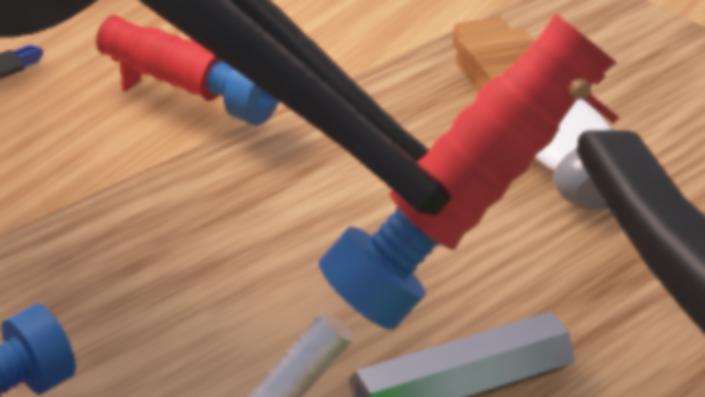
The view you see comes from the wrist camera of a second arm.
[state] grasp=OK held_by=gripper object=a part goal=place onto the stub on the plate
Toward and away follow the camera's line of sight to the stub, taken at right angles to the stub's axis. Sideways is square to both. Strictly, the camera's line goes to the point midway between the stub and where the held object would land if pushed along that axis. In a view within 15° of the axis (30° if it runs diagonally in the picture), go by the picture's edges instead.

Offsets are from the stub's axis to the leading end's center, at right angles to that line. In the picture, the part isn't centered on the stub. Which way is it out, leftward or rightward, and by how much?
Leftward, 1.1 mm
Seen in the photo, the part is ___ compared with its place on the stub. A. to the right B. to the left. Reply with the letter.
B
